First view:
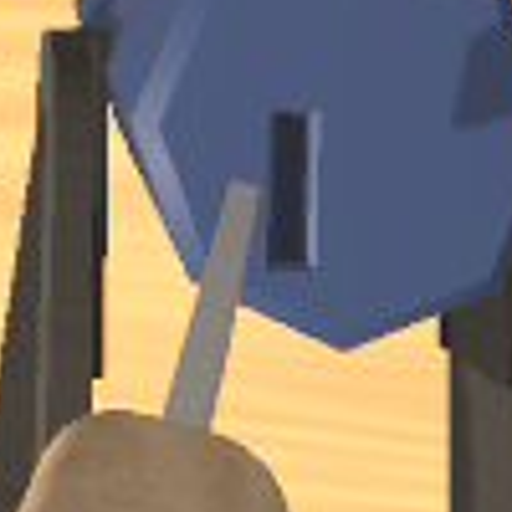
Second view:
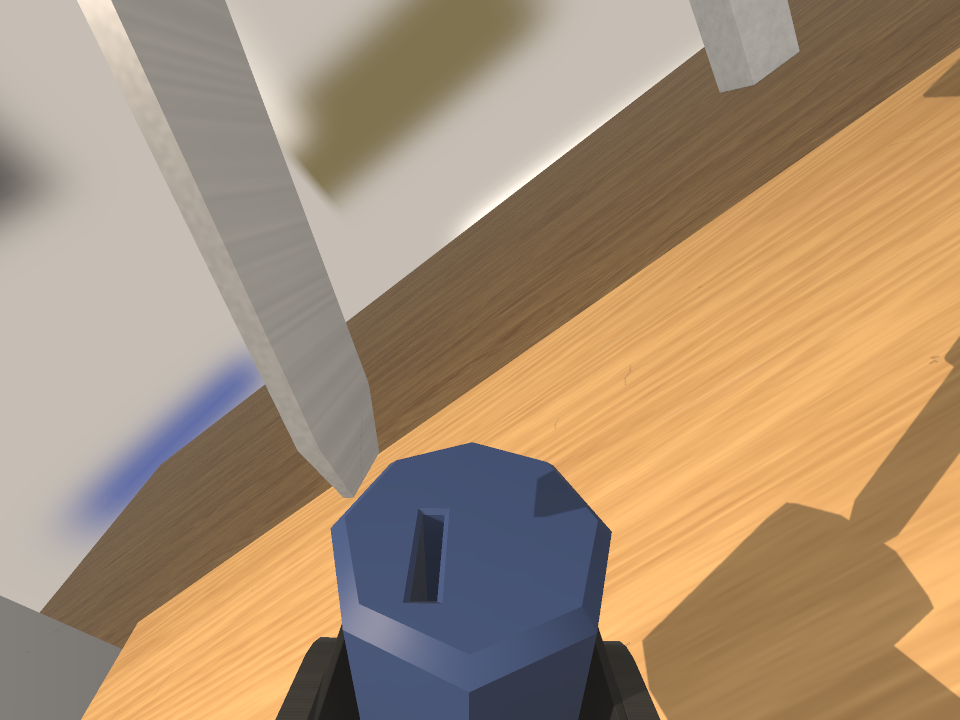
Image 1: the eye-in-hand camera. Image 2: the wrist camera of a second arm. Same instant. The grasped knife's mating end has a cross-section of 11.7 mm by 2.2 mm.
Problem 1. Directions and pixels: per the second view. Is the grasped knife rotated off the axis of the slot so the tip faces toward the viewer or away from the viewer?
Toward

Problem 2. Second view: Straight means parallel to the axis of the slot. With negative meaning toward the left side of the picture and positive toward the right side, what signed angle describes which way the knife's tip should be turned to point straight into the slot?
-12.9°

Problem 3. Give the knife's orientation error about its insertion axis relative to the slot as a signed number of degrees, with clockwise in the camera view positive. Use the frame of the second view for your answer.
9.2°
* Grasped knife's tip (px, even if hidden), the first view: (238,232)
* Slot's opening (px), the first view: (293,189)
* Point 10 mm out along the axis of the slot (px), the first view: (316,222)
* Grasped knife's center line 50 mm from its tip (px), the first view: (180,458)
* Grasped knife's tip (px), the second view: (362,473)
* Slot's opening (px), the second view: (428,549)
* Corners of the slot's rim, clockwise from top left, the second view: (422,511), (444,511), (436,597), (409,597)
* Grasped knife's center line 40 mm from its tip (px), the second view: (181,44)
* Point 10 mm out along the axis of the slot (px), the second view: (425,487)
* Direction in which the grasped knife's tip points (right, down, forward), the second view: [0.22, 0.89, 0.40]
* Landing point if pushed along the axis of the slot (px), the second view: (372,551)
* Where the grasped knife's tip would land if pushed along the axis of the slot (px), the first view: (214,191)
